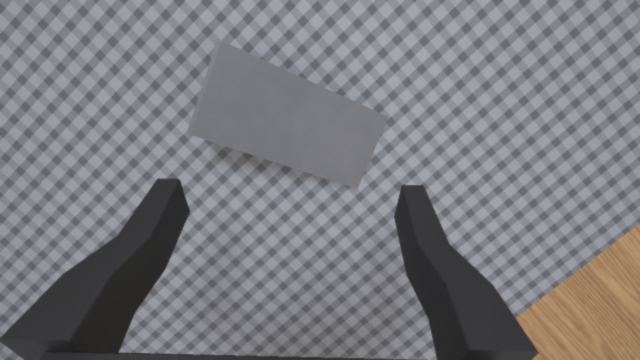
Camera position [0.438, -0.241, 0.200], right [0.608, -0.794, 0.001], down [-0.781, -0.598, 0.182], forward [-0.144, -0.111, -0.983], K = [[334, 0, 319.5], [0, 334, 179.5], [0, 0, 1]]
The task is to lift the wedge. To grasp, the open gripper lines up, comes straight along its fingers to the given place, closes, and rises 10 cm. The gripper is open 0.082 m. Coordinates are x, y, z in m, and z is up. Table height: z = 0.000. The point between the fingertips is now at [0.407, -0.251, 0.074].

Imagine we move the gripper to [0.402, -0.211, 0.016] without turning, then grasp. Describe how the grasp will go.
A finger hits the wedge on the way in.

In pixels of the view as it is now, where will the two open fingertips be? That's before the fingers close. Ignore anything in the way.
[162, 136] and [311, 140]
